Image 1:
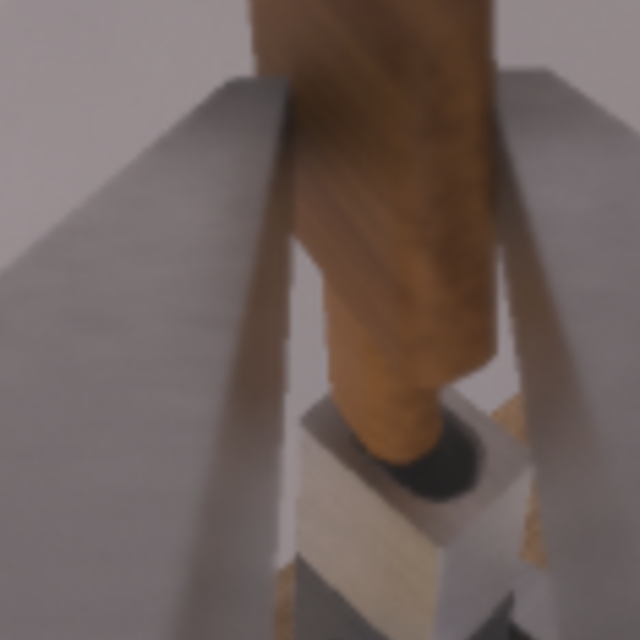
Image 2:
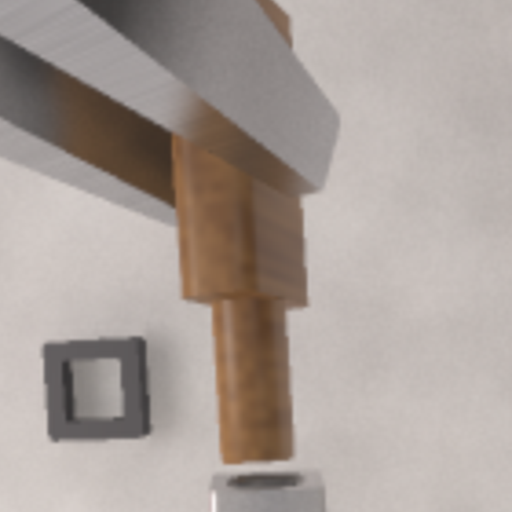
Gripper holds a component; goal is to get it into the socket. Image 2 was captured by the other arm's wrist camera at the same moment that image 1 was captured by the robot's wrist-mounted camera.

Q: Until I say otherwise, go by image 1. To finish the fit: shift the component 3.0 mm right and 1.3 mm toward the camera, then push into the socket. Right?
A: Not yet. Swing the component's rear end 5° right and 2° toward the camera, pivoting on its leading end. Roll it 16° counterclockwise, as seen from its rear end. Then make that move, and slide it straight in.
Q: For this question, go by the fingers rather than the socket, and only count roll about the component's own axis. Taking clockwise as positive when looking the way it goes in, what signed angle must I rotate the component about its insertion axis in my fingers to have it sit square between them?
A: 29°
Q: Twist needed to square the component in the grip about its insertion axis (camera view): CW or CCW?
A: CW
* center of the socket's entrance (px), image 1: x=415, y=439
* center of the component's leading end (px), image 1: x=385, y=410
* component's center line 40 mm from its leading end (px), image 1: x=367, y=84
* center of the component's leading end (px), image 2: x=258, y=461
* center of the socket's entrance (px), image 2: x=266, y=480
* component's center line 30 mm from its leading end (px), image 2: x=243, y=215
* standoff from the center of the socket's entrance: 2.0 mm
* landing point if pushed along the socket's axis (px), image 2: x=259, y=477
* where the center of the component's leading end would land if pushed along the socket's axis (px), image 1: x=384, y=423
